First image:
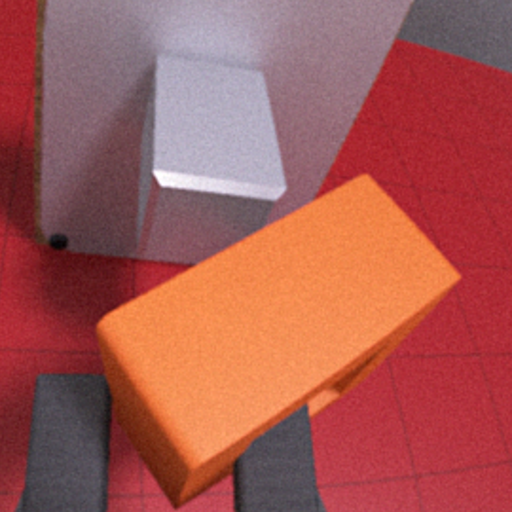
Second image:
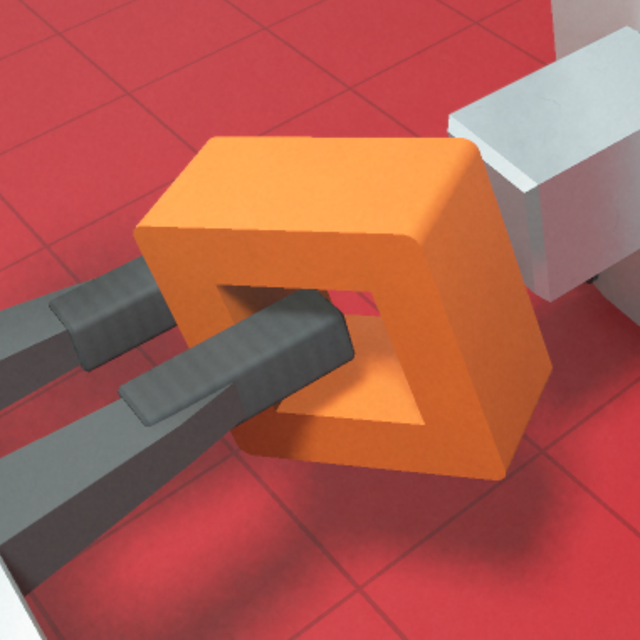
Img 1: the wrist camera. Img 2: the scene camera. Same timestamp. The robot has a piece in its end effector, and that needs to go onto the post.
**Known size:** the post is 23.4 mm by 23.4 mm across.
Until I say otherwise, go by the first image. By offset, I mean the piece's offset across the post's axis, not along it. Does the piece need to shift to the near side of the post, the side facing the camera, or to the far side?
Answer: far
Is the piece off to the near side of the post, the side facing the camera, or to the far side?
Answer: near
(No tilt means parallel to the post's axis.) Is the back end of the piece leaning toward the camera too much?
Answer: No
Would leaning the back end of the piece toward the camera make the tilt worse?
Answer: No
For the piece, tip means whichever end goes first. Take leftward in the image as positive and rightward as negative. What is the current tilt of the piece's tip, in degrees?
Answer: 32°
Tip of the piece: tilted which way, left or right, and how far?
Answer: 32° to the left
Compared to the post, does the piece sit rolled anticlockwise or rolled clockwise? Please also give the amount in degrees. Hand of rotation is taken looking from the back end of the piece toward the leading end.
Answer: anticlockwise, 10°
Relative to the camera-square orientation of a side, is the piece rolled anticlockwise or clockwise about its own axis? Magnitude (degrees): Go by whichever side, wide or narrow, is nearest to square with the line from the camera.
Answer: clockwise, 21°
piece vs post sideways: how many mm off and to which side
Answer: 3 mm, right
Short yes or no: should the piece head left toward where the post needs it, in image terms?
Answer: Yes
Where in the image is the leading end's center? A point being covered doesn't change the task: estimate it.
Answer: (228, 312)
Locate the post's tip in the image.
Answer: (207, 230)
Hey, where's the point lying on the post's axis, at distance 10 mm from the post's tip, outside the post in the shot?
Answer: (209, 274)
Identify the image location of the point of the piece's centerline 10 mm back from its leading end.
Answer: (265, 362)
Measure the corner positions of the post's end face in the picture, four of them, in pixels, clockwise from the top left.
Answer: (161, 185), (276, 200), (244, 268), (144, 257)
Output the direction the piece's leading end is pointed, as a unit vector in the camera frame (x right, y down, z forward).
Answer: [-0.54, -0.75, 0.39]
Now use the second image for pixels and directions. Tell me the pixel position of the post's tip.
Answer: (491, 212)
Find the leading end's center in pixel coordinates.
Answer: (382, 256)
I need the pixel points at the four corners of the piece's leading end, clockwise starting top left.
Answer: (204, 135), (476, 136), (556, 375), (303, 357)
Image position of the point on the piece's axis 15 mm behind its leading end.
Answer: (336, 329)
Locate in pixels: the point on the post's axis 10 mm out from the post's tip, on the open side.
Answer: (437, 241)
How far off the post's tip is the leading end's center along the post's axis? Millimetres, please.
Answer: 20 mm
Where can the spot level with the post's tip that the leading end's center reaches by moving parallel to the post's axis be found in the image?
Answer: (494, 195)
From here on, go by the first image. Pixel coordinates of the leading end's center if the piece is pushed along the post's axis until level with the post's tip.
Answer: (221, 215)
